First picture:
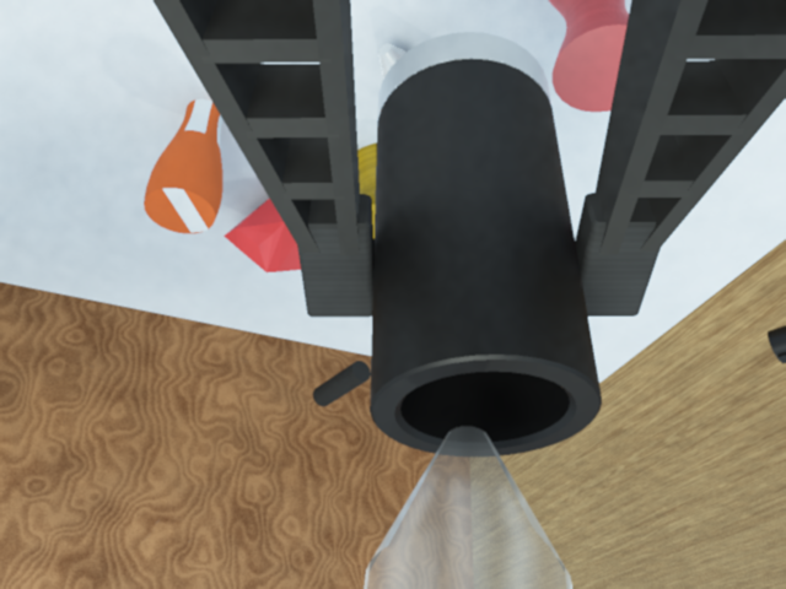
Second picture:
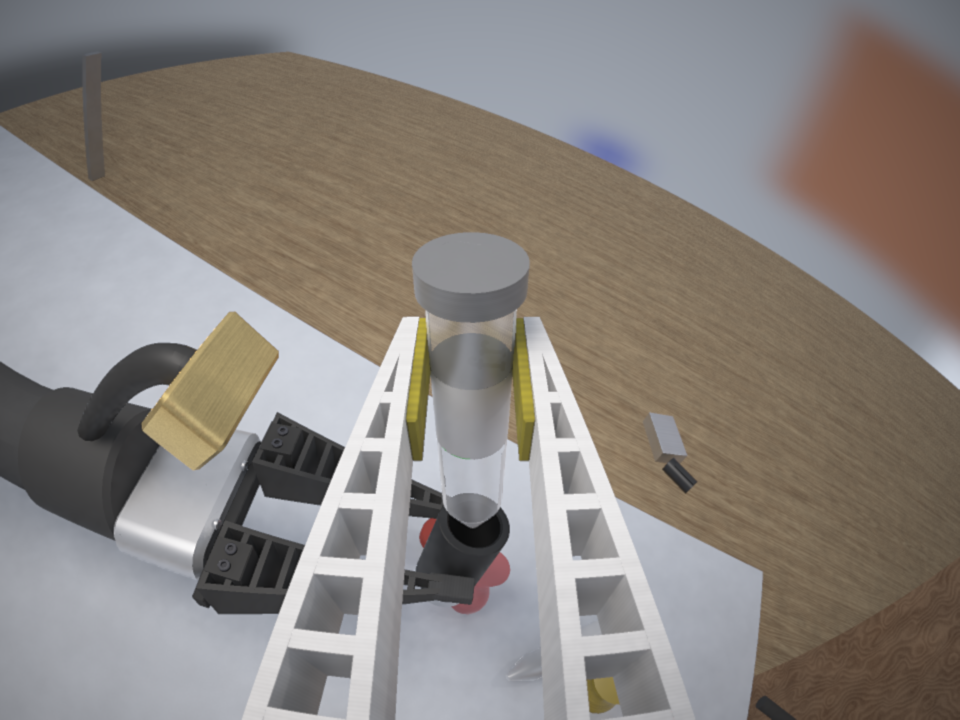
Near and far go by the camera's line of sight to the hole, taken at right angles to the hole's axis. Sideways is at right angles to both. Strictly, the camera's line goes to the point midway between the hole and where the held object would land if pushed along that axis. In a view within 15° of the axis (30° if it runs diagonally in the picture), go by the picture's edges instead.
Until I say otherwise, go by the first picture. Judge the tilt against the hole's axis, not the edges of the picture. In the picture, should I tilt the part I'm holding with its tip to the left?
Yes
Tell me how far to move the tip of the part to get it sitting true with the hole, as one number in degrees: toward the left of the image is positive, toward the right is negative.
2.4°
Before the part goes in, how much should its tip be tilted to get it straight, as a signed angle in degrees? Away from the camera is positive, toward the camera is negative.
-15.8°
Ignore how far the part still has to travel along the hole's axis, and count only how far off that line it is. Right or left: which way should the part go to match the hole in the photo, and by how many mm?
Right, 2.4 mm
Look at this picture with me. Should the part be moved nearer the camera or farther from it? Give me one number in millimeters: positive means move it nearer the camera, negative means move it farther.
-2.4 mm
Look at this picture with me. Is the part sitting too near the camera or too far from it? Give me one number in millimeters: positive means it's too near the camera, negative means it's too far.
+2.4 mm
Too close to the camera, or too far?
Too close.
